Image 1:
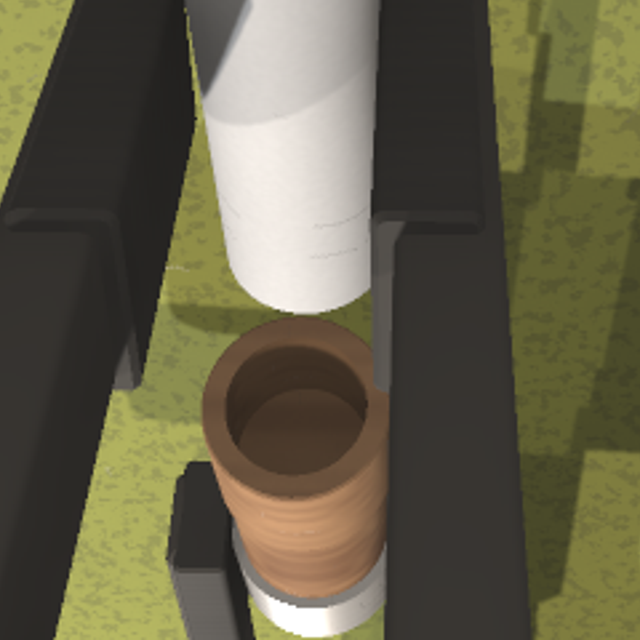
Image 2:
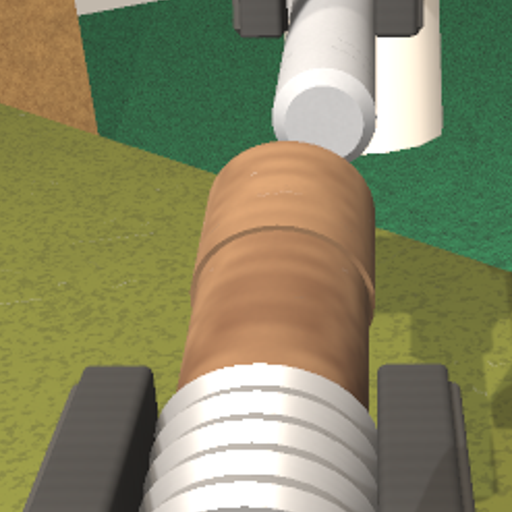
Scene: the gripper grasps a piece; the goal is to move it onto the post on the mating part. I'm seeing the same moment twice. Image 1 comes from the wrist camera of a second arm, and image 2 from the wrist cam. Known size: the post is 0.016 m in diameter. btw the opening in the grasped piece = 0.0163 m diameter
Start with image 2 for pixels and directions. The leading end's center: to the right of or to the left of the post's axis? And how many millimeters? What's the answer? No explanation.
3 mm left
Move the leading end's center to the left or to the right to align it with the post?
Right
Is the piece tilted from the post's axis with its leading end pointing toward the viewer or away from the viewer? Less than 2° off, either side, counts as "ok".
Toward
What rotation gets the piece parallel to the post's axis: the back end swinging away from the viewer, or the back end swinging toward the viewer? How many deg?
6.8° toward
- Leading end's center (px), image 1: [296, 404]
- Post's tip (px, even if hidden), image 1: [310, 253]
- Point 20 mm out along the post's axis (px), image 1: [319, 355]
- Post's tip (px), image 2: [323, 124]
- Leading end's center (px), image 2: [291, 214]
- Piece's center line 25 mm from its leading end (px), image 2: [279, 336]
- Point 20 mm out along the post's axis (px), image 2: [319, 180]
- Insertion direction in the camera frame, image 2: [0.02, -0.59, 0.81]
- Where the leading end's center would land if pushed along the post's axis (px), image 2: [302, 123]
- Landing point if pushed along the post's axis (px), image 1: [277, 254]
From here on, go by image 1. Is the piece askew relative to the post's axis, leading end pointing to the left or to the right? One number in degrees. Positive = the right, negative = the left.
-0.7
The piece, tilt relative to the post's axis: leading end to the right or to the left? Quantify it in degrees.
0.7° left
